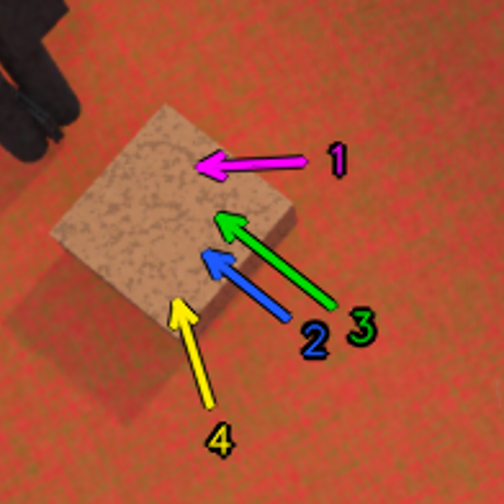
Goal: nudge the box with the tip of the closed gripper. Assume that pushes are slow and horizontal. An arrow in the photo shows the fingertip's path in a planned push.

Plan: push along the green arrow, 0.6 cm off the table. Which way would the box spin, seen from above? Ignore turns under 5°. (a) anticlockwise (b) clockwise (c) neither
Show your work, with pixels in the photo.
The push goes from (332, 305) to (220, 217).
In the photo, it goes mostly left.
The center of mass is at (176, 227). Projected to the push's height, it's at (178, 231).
The push's line passes above the center of mass.
Pushing left, above the center of mass, turns it counterclockwise.
Answer: a
